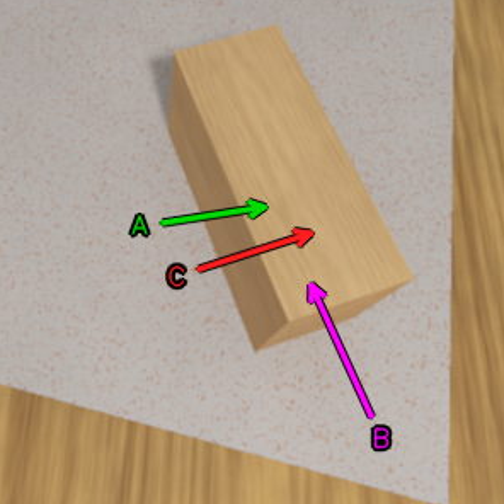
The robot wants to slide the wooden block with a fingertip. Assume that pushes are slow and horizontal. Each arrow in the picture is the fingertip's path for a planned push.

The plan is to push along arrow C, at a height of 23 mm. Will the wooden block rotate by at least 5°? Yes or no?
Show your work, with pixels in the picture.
The push goes from (199, 269) to (310, 233).
In the picture, it goes mostly right.
The center of mass is at (265, 189). Projected to the push's height, it's at (259, 203).
The push's line passes below the center of mass.
Pushing right, below the center of mass, turns it counterclockwise.
Answer: Yes
